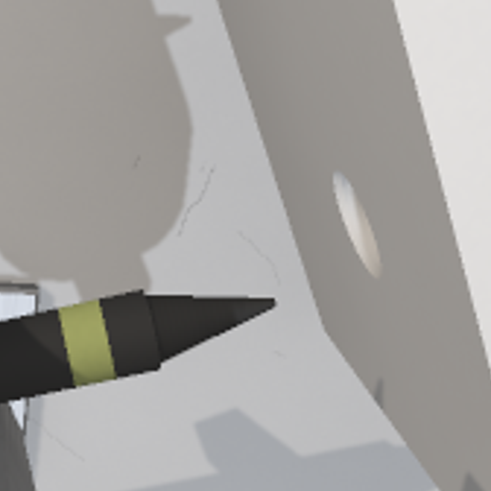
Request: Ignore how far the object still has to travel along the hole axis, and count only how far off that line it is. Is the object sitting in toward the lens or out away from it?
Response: in

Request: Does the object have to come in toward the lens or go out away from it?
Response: out

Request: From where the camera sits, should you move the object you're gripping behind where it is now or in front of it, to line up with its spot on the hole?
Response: Behind

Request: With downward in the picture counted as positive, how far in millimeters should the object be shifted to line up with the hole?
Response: -4.2 mm

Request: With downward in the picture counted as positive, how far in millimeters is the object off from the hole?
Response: +4.2 mm

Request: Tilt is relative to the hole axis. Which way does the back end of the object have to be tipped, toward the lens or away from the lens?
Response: Away from the lens

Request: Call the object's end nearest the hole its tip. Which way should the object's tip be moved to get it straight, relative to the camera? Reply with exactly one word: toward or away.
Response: toward

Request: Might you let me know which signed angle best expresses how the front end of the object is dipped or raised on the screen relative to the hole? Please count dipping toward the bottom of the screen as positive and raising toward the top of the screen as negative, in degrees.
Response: +9°
